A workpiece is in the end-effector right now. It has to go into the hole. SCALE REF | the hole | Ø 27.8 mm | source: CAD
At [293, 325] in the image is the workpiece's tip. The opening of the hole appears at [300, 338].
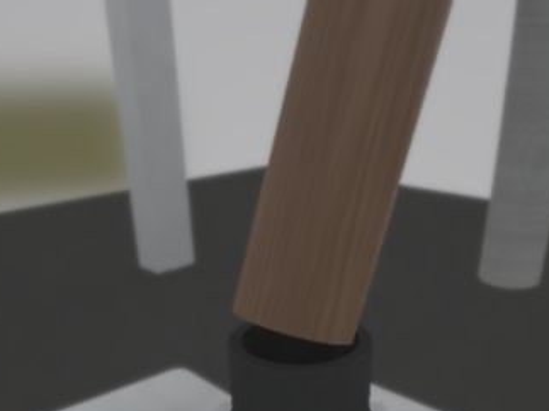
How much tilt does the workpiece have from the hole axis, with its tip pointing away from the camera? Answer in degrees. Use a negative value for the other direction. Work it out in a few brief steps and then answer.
If it were straight, the workpiece would be seen about 67° from end-on
It's seen about 81° from end-on
Its back end leans 81 - 67 = 14° away from the camera, so its tip points towards the camera
Answer: -14
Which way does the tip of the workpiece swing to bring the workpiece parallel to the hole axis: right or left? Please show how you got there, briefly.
Tip at [293, 325]
50 mm back along its center line: [356, 86]
If it were straight, that would be at [289, 70]
The difference has a component of 70.2 px right
At about 5.21 px/mm, that's 70.2 / 5.21 = 13.5 mm
Its back end leans asin(13.5 / 50) = 16° that way, so its tip points left
Answer: right
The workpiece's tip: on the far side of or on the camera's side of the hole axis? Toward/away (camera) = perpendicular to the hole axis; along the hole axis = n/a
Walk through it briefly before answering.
Tip at [293, 325], hole at [300, 338]
Gap along the axis ≈ 5.1 mm
Pushed straight in, it lands at [293, 346]
Its miss has a component of 8.0 px towards the camera
Scale that way ≈ 1.81 px/mm
Offset = 8.0 / 1.81 = 4.4 mm
Answer: camera's side
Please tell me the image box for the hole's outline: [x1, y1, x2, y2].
[240, 315, 359, 364]
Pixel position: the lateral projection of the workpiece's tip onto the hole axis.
[300, 317]
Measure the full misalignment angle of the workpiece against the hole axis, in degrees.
21°
